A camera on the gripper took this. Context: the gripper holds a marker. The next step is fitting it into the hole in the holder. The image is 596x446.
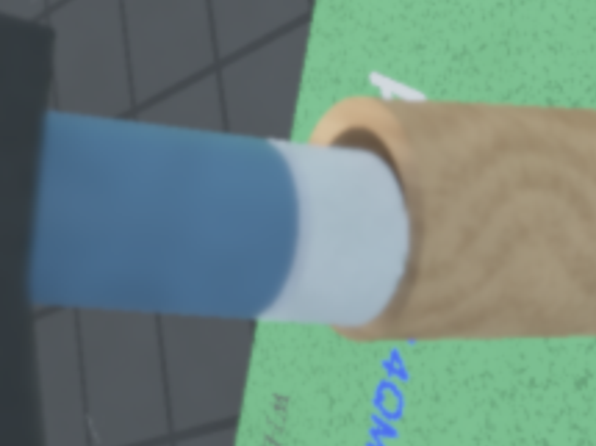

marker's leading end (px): (365, 238)
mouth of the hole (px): (356, 217)
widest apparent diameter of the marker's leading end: 144 px
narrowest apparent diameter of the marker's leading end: 82 px
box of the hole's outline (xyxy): [309, 125, 406, 310]
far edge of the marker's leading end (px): (325, 237)
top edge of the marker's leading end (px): (368, 167)
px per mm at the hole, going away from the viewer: 7.3
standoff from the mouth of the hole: 0.6 mm
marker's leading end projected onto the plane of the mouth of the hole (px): (372, 238)
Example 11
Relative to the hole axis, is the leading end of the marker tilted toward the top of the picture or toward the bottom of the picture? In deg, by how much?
4° down
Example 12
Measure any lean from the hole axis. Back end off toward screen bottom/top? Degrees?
Toward screen top, 4°
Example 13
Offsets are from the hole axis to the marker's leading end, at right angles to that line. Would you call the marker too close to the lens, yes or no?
Yes
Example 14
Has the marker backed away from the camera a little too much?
No
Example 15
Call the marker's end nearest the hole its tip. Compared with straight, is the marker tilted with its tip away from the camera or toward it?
It's tilted with its tip away from the camera.
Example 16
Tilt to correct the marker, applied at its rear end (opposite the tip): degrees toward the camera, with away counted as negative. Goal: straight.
-3°
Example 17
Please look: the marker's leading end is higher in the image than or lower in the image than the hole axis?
lower
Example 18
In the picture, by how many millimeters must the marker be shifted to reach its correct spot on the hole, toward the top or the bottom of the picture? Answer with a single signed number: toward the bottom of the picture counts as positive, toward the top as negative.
-1.5 mm
